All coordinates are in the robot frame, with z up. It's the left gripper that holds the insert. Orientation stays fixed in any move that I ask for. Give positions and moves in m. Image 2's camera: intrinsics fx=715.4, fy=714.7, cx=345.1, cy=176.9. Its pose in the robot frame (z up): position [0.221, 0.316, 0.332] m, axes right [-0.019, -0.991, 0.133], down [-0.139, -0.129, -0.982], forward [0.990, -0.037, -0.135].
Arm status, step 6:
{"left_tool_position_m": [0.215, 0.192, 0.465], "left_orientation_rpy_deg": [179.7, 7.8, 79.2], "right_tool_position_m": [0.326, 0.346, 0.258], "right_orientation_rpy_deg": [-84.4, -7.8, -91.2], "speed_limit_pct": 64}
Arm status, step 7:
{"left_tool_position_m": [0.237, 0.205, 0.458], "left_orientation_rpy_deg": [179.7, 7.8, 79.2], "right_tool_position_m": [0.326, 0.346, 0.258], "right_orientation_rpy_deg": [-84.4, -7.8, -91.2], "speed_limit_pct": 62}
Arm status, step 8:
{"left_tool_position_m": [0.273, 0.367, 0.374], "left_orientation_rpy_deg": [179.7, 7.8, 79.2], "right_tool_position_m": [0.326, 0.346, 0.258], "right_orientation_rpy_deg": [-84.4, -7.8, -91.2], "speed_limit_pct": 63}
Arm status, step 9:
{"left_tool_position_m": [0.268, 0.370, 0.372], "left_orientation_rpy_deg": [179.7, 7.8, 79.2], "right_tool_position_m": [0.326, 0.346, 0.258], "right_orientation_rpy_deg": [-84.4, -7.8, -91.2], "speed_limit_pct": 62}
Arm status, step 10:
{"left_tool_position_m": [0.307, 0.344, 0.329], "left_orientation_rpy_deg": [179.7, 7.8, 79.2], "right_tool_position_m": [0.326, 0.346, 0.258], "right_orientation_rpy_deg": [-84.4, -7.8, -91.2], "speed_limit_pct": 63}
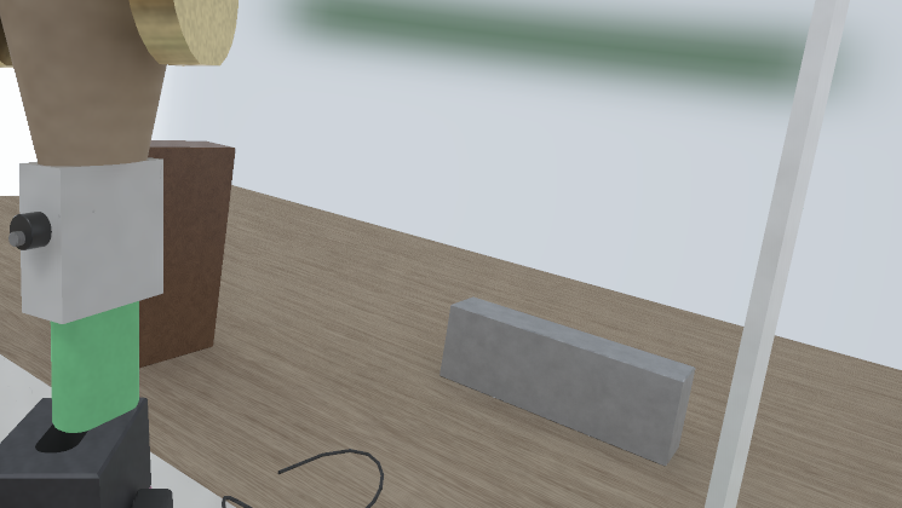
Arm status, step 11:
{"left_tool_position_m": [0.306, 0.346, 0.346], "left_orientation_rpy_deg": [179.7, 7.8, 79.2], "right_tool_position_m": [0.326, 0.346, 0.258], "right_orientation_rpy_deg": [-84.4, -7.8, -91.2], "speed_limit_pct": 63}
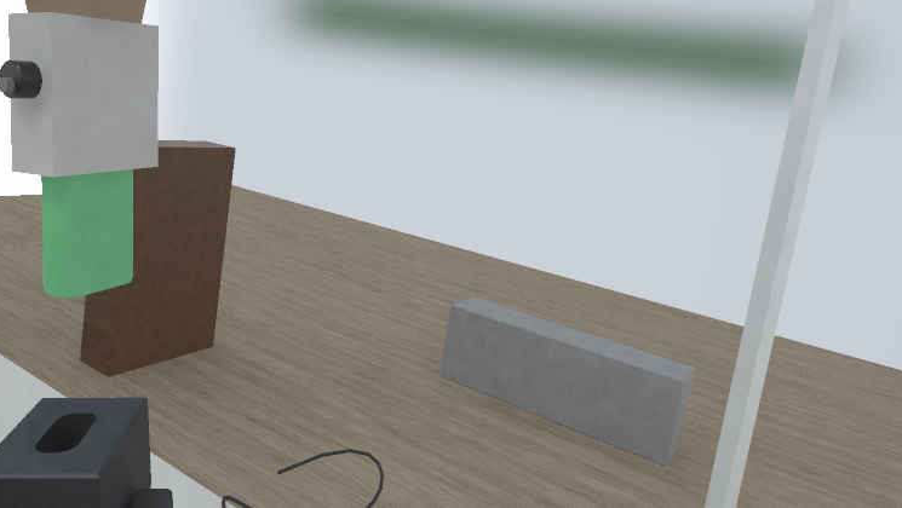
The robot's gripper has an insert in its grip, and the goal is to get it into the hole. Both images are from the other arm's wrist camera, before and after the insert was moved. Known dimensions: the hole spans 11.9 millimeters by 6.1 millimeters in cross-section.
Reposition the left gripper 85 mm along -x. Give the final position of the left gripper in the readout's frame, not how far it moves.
[0.221, 0.346, 0.346]
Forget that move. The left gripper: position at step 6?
[0.215, 0.192, 0.465]
